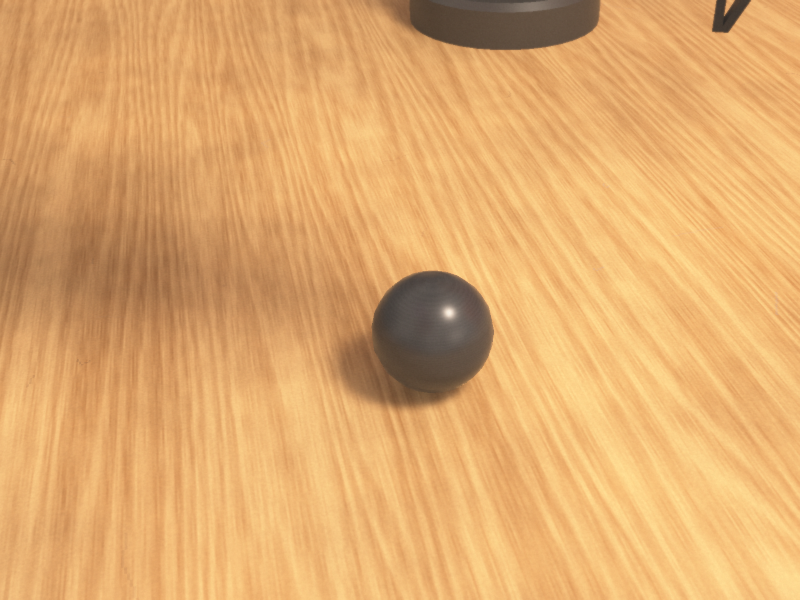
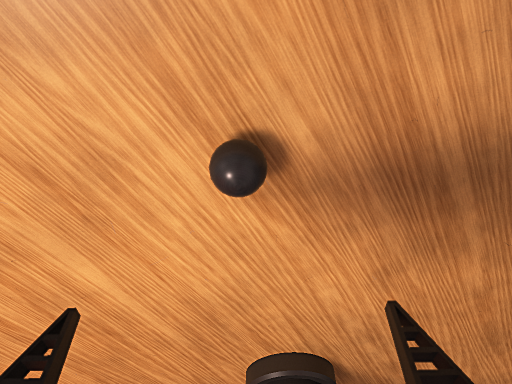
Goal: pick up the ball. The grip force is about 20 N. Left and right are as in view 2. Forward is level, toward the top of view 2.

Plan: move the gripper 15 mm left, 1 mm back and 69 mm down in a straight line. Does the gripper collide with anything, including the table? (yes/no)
no
